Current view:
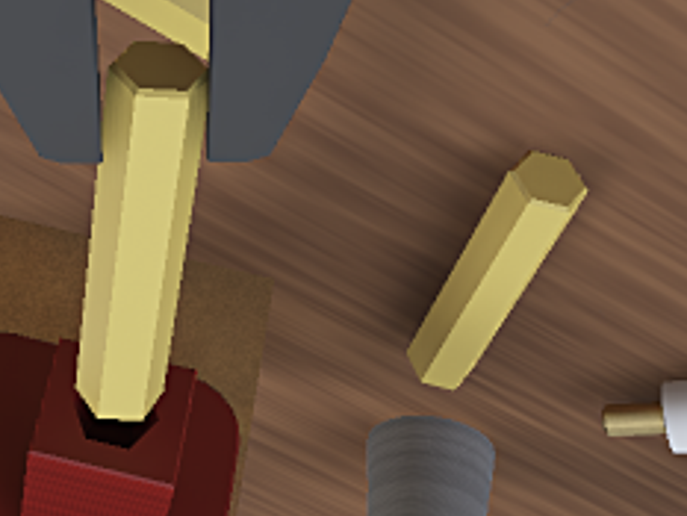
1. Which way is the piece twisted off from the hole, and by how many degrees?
Counterclockwise, 11°

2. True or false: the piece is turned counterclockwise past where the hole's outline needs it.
True

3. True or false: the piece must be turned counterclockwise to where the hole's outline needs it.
False

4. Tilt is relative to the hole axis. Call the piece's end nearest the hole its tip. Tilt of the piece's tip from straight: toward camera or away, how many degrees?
Toward, 12°

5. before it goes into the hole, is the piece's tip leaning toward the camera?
yes

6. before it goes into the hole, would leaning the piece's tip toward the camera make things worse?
yes

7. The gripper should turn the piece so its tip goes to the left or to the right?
So the tip goes to the left.

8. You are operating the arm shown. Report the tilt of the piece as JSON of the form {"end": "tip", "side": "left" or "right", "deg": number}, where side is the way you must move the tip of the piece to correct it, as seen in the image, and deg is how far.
{"end": "tip", "side": "left", "deg": 3}

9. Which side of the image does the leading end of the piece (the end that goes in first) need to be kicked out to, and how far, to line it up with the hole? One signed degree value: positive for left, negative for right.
3°
